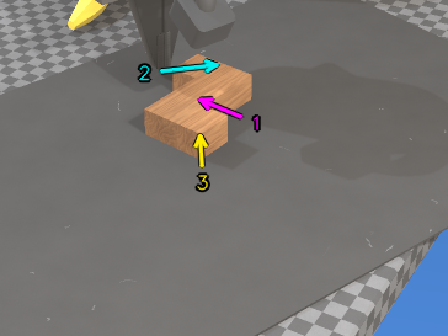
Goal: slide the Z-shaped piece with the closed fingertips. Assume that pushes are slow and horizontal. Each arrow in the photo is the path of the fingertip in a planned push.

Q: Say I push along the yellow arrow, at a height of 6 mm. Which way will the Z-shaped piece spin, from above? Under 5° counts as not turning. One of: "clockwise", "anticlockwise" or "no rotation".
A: no rotation

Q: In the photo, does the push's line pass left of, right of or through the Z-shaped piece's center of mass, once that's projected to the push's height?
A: Through it

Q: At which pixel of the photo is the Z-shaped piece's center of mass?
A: (199, 104)

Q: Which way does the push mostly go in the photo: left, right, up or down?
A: up

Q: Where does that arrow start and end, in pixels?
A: From (201, 165) to (200, 136)
